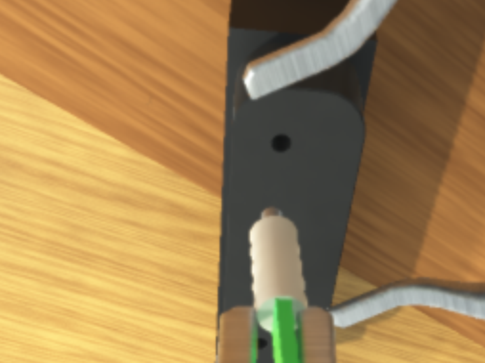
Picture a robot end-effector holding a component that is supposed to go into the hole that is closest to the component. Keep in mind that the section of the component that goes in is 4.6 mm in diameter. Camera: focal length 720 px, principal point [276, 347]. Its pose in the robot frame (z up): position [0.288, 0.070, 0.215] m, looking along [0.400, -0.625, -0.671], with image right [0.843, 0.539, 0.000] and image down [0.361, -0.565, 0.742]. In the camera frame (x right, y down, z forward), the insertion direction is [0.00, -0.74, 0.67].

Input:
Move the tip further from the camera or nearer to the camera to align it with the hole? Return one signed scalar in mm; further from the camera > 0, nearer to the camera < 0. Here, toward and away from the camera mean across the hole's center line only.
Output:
0

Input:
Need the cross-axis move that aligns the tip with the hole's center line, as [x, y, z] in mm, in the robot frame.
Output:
[1.8, 1.3, 0.0]

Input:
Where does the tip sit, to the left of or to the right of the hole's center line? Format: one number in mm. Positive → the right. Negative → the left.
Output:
-2

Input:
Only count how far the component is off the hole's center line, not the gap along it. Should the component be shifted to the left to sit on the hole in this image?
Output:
No

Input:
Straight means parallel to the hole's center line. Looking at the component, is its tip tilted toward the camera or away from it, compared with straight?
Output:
away

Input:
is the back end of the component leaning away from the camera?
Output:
no

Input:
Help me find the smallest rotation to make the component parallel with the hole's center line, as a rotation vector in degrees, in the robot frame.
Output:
[5, -1, 0]

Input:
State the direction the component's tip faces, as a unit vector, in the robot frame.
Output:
[-0.02, -0.09, -1.00]

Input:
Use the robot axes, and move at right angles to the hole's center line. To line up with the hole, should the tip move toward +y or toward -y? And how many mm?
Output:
+y, 1 mm

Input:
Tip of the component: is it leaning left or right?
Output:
Left.

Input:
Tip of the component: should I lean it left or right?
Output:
Right.

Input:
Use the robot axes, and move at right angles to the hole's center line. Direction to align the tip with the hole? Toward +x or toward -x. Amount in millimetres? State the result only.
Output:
+x, 2 mm
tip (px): [271, 216]
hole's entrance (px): [281, 143]
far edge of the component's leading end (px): [271, 224]
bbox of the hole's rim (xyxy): [271, 134, 291, 152]
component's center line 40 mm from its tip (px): [284, 344]
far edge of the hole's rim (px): [281, 152]
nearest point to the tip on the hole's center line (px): [281, 215]
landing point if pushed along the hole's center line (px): [272, 143]
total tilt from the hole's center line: 5°
